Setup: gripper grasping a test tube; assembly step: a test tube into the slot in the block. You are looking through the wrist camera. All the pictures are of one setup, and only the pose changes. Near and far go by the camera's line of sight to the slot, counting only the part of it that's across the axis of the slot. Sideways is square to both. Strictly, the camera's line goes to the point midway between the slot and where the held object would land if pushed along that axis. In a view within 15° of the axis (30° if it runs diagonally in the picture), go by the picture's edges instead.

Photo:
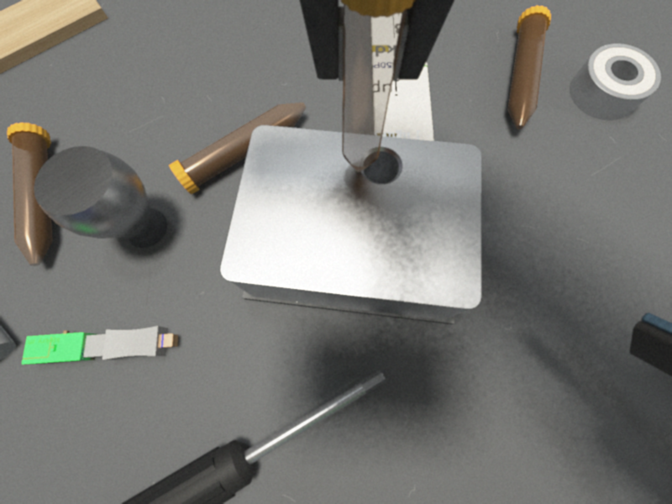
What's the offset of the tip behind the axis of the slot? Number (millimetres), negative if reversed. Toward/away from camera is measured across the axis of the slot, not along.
-3
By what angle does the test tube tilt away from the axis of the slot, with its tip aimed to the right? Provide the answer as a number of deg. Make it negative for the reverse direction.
-1
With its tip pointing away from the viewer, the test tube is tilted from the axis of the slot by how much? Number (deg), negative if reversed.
0
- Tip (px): (358, 167)
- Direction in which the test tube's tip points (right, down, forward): [0.00, 0.30, 0.95]
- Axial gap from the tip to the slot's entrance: 1 mm

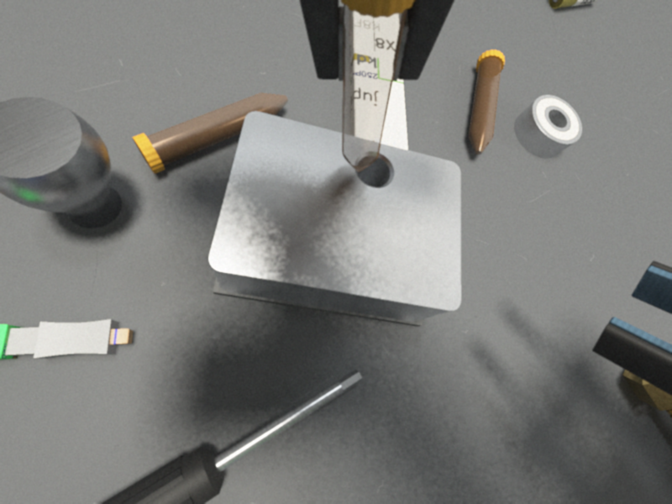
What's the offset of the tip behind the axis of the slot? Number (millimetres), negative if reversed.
-6
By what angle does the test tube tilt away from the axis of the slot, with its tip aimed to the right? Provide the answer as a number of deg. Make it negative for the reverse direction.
12
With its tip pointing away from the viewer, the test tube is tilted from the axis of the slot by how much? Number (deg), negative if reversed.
7
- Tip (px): (358, 167)
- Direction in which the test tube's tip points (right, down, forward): [0.00, 0.30, 0.95]
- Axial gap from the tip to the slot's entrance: 4 mm

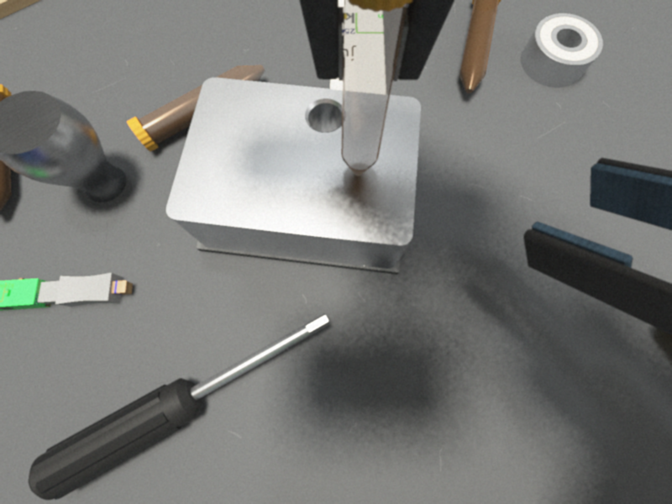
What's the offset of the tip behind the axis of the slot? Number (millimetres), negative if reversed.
-28
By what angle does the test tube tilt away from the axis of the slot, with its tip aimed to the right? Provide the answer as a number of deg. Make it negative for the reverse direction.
0
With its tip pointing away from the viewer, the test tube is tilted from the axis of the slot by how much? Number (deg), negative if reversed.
-2
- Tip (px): (358, 172)
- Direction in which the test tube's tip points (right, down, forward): [0.00, 0.34, 0.94]
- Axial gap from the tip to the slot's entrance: 0 mm

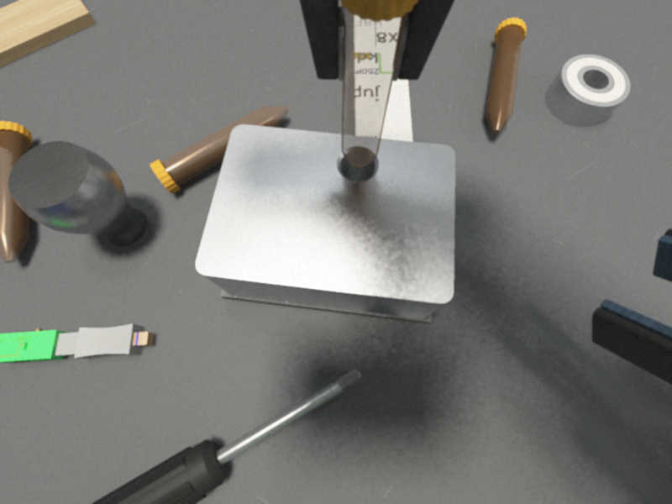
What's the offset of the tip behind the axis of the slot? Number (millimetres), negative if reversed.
-3
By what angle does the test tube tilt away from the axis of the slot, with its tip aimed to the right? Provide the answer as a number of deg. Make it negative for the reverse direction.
-1
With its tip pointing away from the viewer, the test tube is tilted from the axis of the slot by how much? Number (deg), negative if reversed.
4
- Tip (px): (358, 165)
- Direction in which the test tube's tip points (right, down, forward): [0.00, 0.27, 0.96]
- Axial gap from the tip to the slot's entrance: 3 mm

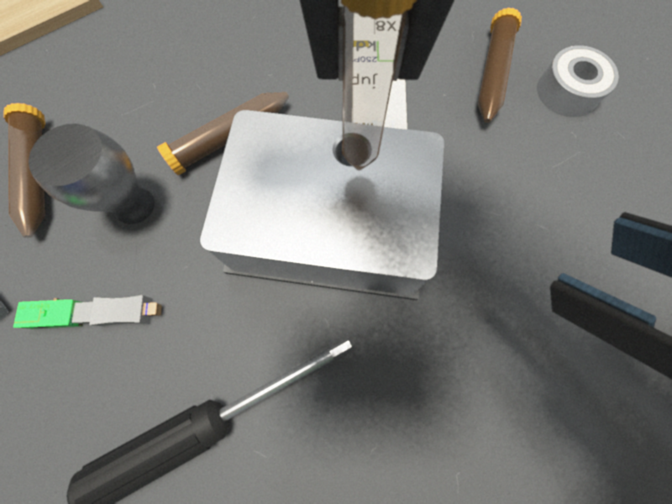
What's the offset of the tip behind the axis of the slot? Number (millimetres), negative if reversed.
-15
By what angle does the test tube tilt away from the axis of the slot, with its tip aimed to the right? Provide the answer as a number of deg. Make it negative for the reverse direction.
0
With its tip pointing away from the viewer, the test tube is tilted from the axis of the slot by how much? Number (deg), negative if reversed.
1
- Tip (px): (359, 166)
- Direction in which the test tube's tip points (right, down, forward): [0.00, 0.29, 0.96]
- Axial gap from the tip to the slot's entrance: 10 mm

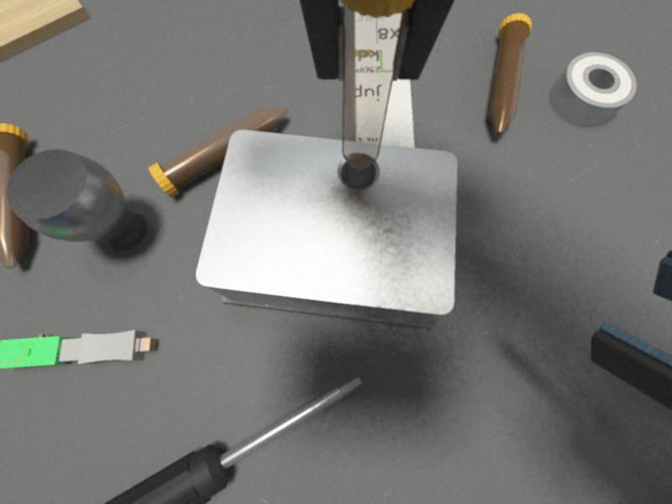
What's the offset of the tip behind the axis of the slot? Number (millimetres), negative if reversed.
0
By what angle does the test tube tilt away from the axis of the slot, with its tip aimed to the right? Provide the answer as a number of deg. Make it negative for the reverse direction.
0
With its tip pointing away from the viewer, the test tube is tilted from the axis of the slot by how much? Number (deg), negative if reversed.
0
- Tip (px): (358, 167)
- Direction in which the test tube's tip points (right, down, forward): [0.00, 0.30, 0.95]
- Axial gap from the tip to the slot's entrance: 3 mm

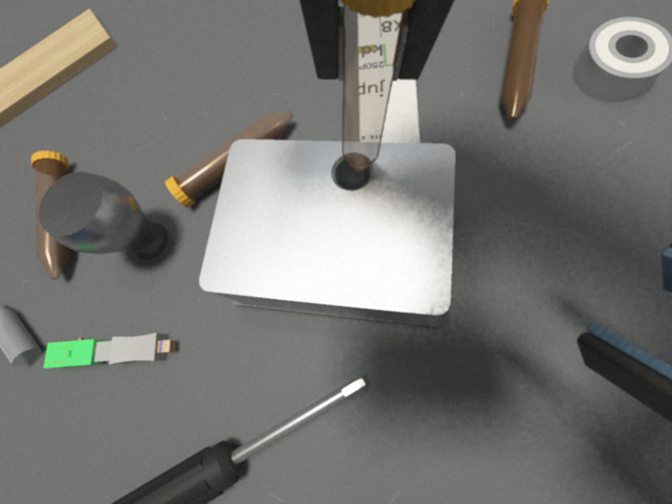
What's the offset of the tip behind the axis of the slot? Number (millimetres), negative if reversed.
0
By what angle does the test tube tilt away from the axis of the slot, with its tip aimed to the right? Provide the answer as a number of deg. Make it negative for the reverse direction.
-8
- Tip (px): (358, 167)
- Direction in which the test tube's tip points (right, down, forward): [0.00, 0.30, 0.95]
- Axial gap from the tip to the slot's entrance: 1 mm
